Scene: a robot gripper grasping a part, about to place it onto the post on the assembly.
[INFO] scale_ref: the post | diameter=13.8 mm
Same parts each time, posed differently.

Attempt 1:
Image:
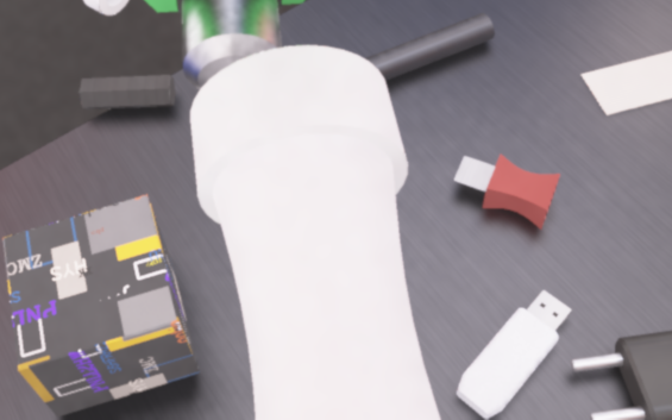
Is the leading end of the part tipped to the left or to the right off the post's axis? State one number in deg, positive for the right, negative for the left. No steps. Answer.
-4
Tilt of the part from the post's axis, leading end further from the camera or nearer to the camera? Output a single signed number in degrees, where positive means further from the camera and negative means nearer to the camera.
0
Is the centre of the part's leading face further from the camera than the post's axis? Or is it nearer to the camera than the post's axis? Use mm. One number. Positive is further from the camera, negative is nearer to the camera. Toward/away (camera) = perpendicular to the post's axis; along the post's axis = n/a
-0.1
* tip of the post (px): (234, 78)
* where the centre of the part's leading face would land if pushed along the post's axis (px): (284, 73)

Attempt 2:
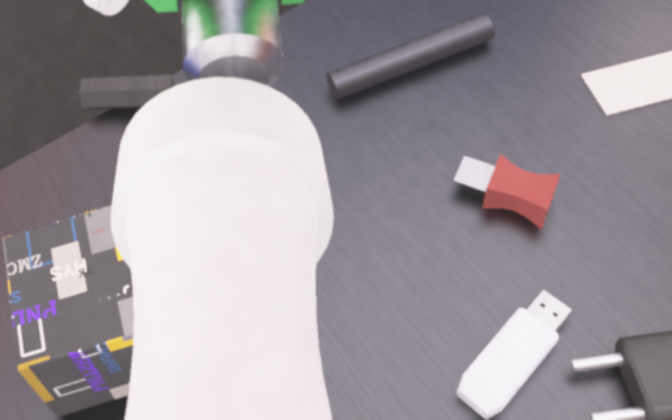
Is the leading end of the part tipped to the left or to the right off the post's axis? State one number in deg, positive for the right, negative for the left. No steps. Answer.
0
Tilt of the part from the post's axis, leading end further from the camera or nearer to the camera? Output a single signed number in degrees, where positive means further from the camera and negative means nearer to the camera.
21
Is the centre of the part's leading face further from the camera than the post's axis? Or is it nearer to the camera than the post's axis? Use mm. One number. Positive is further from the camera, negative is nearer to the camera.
0.8
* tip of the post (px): (234, 78)
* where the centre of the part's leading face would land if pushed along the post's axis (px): (216, 82)

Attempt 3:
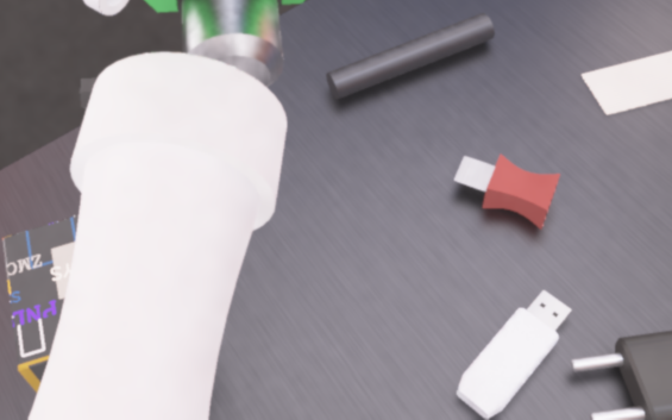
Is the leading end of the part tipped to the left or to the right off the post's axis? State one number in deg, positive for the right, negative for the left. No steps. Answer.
12
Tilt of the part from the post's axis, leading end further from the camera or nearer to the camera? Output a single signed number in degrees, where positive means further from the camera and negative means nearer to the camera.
-2
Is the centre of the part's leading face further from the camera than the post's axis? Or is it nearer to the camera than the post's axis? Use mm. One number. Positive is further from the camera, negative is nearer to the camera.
-0.2
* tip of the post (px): (234, 78)
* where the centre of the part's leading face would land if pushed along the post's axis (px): (188, 79)

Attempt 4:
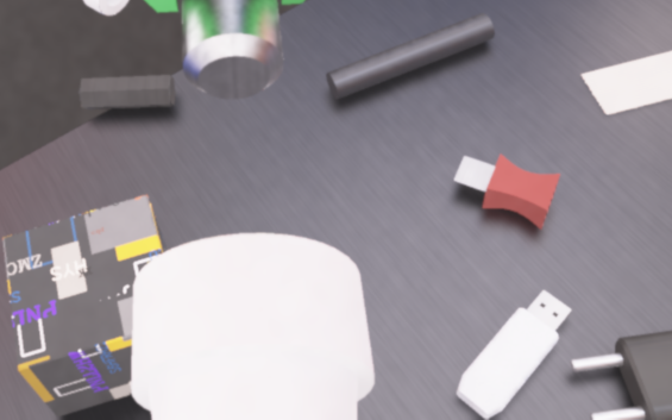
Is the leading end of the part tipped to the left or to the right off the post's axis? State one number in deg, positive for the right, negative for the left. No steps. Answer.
0
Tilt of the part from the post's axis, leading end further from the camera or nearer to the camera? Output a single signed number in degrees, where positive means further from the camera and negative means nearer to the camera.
0
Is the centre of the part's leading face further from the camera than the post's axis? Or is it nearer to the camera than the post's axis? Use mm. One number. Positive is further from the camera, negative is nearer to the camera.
0.0
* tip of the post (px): (234, 78)
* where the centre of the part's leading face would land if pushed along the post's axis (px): (234, 78)

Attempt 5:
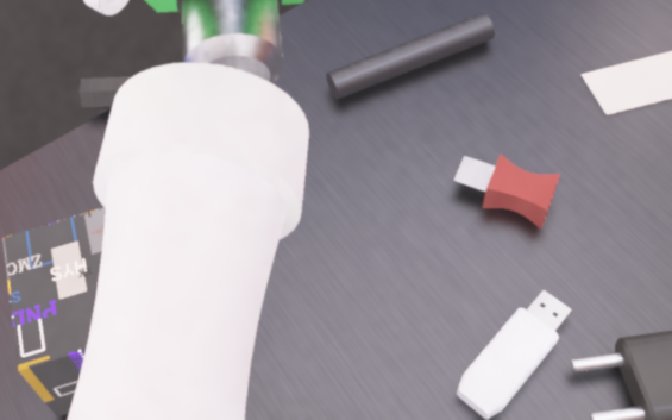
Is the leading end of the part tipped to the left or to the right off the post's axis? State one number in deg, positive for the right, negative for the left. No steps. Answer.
10
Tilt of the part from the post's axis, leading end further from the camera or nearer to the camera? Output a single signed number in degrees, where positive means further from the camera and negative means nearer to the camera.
0
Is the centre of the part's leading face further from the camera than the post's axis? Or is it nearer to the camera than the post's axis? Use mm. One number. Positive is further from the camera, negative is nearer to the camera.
0.3
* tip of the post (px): (234, 78)
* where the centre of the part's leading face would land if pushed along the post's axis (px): (208, 80)

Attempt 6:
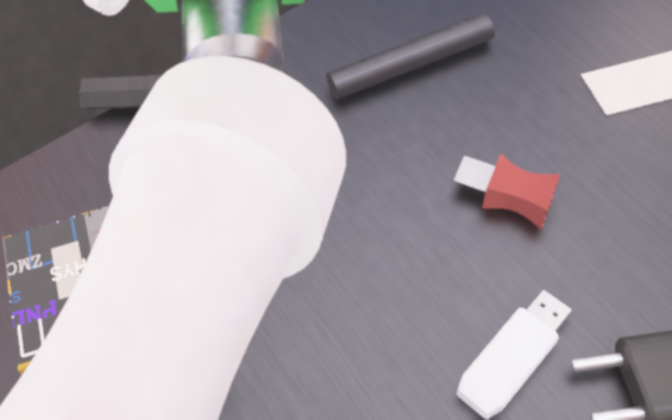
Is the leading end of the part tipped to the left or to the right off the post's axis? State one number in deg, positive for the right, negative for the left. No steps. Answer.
21
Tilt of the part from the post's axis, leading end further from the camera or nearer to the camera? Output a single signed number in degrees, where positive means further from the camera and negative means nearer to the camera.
14
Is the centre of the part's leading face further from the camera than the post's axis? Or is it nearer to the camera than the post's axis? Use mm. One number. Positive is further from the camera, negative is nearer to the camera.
-3.4
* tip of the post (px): (234, 78)
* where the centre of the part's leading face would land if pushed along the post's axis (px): (239, 62)

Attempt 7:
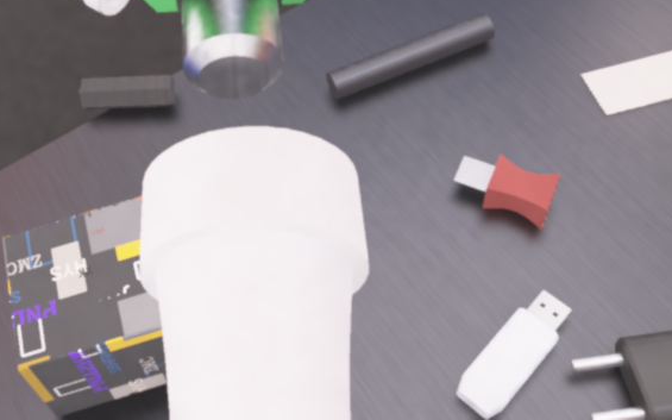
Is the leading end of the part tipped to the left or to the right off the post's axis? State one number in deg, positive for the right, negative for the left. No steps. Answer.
1
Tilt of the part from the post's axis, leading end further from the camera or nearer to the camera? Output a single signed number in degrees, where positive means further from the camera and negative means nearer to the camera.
0
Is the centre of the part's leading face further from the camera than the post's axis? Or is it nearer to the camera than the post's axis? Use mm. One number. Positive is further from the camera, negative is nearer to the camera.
-2.0
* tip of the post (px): (234, 78)
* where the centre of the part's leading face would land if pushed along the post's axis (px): (241, 68)

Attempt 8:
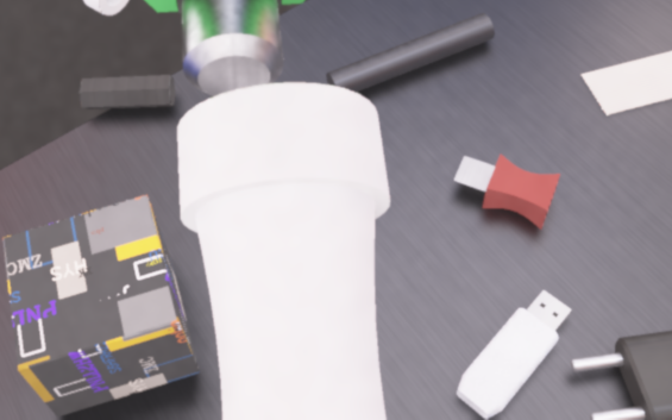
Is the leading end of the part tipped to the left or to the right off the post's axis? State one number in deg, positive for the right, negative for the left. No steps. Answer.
0
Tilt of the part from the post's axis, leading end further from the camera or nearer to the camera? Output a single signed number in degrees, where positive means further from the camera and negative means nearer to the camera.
-12
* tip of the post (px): (234, 78)
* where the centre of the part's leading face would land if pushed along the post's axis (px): (272, 75)
